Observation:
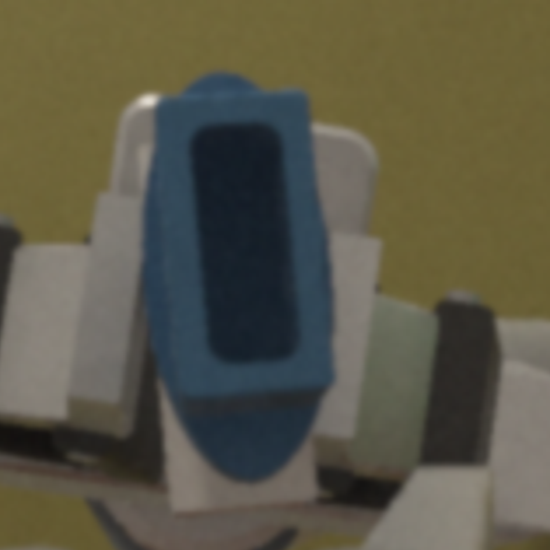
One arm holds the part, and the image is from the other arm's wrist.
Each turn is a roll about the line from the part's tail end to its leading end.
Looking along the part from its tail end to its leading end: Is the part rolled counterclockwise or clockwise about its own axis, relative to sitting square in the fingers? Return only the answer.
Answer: clockwise
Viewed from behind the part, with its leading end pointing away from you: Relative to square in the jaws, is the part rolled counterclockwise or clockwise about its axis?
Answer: clockwise
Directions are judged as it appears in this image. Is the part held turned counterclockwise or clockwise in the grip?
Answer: counterclockwise
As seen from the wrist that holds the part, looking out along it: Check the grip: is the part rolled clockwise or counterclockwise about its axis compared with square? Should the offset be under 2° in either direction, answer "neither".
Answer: clockwise
